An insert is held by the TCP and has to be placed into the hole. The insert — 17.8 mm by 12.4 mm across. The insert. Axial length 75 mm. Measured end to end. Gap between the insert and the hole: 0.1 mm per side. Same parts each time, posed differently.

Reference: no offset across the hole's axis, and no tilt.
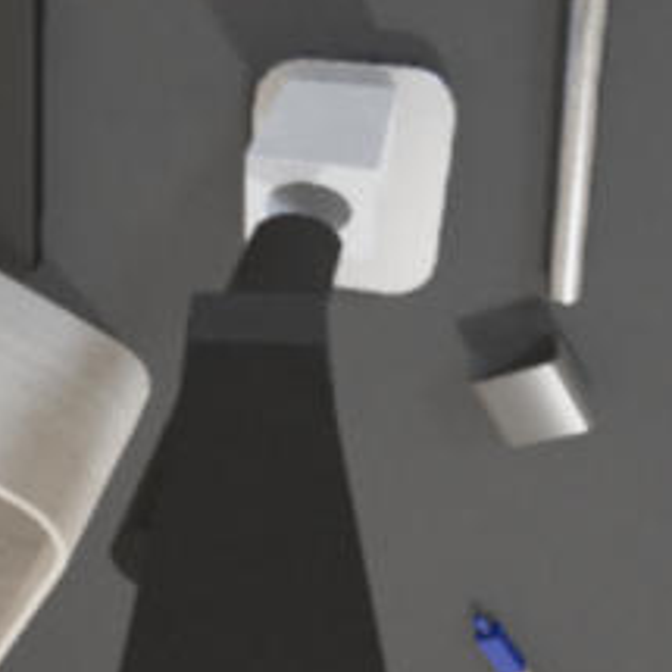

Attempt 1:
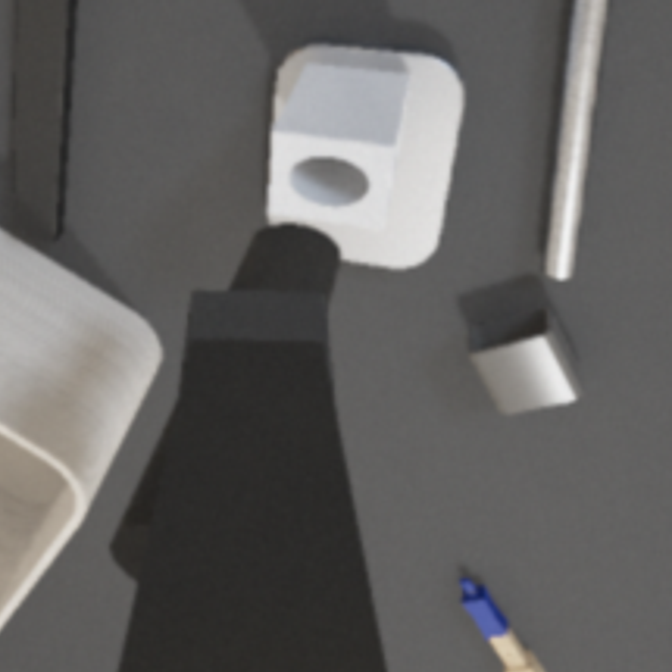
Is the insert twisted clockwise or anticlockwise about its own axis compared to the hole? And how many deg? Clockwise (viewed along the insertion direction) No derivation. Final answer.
2 degrees anticlockwise
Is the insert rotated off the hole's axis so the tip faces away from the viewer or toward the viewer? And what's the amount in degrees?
2 degrees away
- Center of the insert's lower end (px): [295, 251]
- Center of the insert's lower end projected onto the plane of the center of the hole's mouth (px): [320, 181]

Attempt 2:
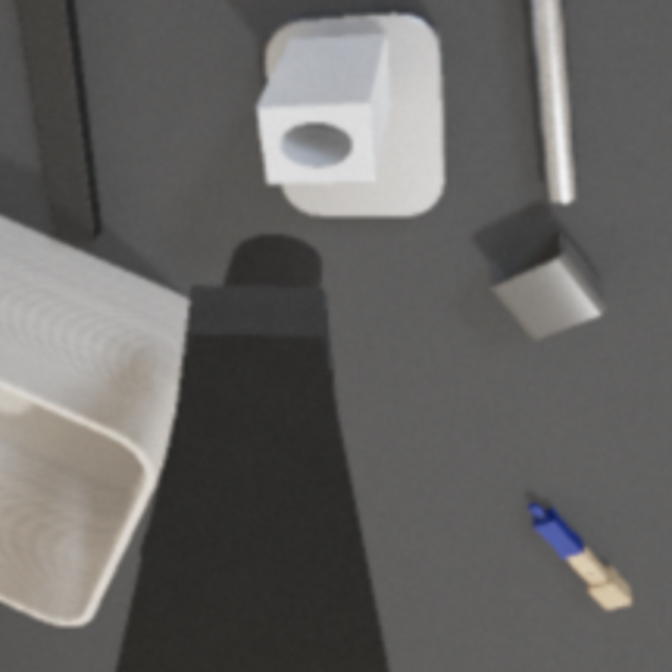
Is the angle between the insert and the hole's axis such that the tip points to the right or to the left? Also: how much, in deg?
3 degrees left
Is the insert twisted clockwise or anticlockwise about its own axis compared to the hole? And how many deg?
7 degrees clockwise
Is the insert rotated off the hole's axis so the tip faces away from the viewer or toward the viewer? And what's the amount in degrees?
10 degrees away
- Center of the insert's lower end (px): [276, 262]
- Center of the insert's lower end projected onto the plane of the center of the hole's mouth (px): [315, 145]

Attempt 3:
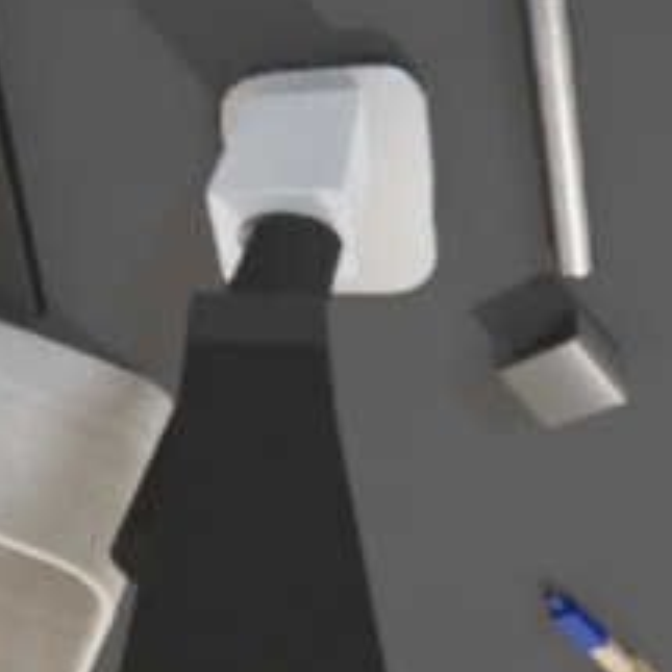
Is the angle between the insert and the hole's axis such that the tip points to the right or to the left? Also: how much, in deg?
3 degrees right
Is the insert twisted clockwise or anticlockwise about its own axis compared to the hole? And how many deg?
9 degrees clockwise
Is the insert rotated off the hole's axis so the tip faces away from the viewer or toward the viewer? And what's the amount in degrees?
3 degrees away
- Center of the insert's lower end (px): [296, 241]
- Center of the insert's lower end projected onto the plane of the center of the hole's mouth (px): [298, 233]

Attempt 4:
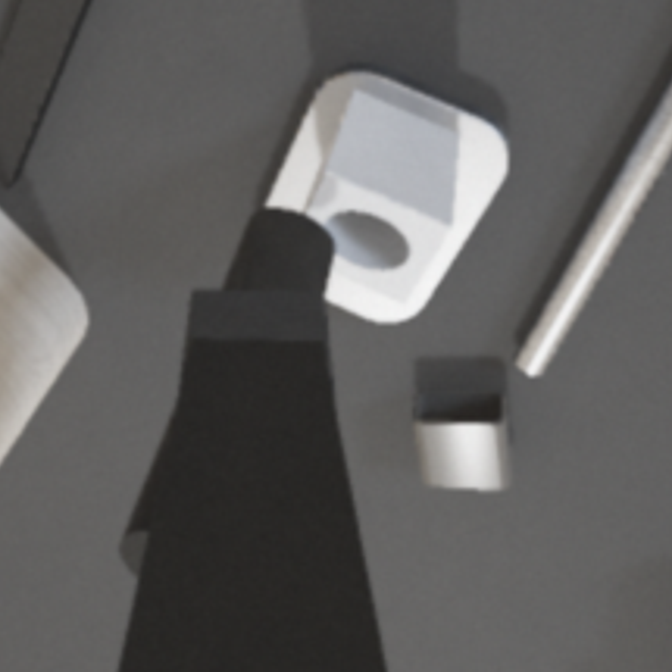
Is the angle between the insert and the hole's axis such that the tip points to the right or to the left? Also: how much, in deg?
2 degrees left
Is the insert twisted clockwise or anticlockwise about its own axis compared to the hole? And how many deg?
1 degree clockwise
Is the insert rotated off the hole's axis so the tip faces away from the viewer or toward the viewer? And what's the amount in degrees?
0 degrees
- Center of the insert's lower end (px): [291, 237]
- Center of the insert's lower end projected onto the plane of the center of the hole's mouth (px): [299, 215]

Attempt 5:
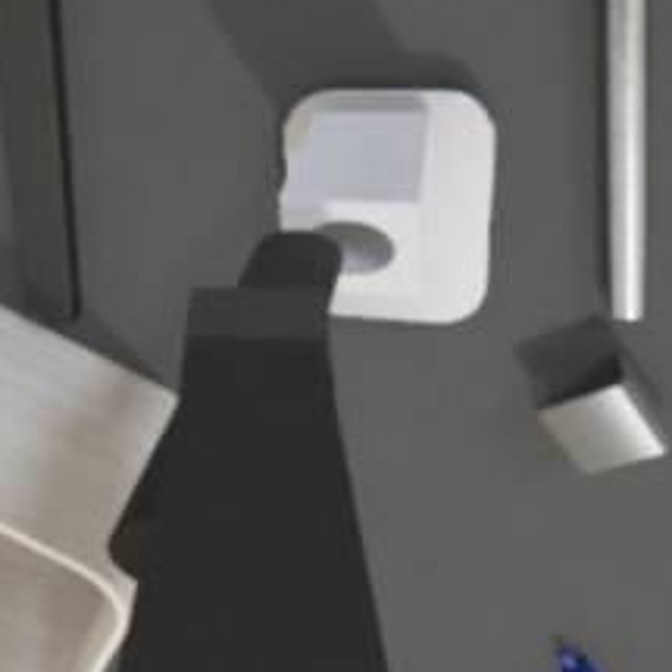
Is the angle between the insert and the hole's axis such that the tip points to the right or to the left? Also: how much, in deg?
1 degree right
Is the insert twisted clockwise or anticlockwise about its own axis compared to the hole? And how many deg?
3 degrees anticlockwise
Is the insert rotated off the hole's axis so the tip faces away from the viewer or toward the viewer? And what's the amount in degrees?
4 degrees away
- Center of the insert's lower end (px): [297, 258]
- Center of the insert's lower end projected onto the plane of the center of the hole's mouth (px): [302, 244]

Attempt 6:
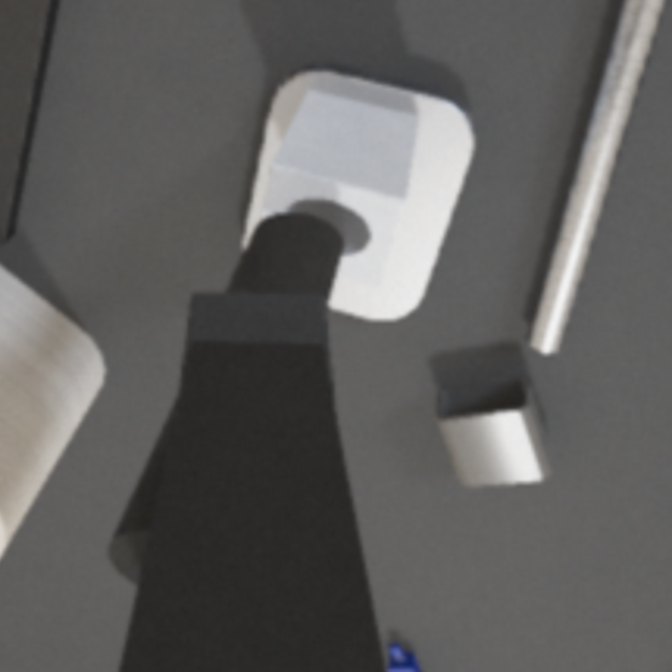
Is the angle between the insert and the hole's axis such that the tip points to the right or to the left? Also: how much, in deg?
0 degrees
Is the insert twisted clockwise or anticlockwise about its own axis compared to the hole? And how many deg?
10 degrees anticlockwise
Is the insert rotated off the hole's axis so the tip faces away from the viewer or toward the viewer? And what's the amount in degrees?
2 degrees toward
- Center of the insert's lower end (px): [298, 240]
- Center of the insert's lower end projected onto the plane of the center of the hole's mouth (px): [304, 222]
